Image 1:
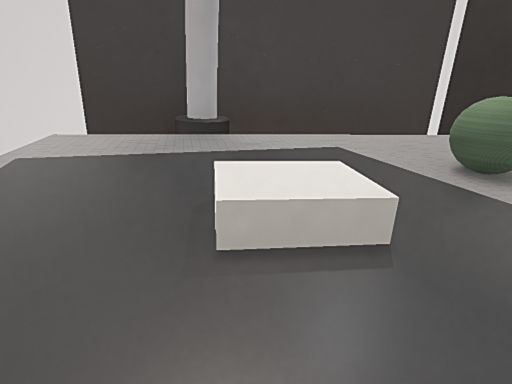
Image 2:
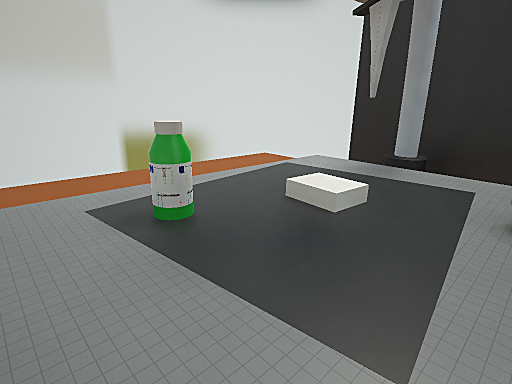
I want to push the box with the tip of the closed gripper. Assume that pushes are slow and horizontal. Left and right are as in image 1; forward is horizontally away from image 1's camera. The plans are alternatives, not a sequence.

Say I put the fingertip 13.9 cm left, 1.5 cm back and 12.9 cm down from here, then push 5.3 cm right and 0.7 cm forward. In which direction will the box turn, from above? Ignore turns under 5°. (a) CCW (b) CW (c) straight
c

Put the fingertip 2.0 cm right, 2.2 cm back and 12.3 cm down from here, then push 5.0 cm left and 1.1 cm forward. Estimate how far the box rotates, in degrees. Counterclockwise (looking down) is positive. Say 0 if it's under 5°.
0

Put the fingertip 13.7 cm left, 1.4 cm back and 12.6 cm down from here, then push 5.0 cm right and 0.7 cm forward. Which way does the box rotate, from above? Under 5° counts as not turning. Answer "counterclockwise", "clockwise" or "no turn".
no turn
